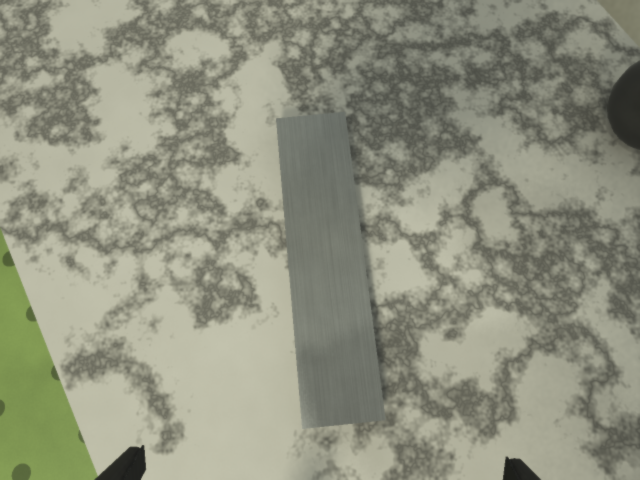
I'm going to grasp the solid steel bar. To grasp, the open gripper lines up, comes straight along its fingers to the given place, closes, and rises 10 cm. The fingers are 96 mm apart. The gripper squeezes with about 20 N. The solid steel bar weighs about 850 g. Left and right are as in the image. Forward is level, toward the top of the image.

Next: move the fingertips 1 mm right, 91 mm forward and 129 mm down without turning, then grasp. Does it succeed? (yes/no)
yes

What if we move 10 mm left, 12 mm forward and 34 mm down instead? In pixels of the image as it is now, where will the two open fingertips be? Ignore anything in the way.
(155, 405) and (433, 413)
